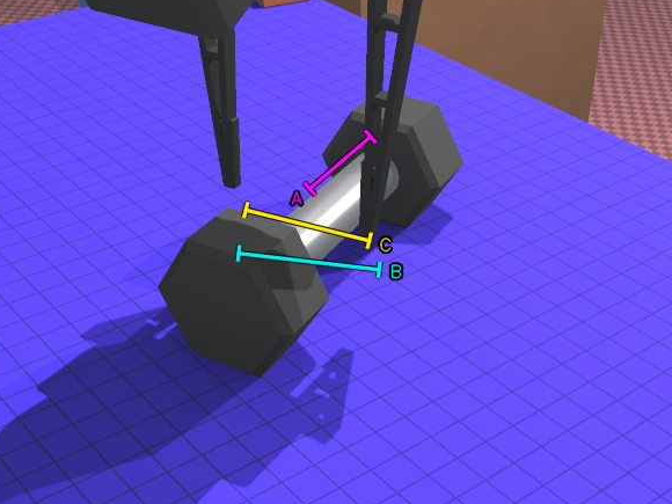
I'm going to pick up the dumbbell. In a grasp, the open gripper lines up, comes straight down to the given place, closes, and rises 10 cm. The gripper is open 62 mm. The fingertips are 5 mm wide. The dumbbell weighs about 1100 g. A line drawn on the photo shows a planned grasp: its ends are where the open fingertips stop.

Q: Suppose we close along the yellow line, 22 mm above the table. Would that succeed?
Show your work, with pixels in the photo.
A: Open fingertips: (245, 210) and (369, 240)
Way in: clear.
The fingers overlap it by 18 mm from their tips.
Width at the pads: 24 mm
Once gripped, the pads press on it head-on.
Weight: about 1100 g
Center of mass: (325, 219), 1 mm horizontally from the middle of where it's gripped
The pads can hold that.
Answer: Yes.
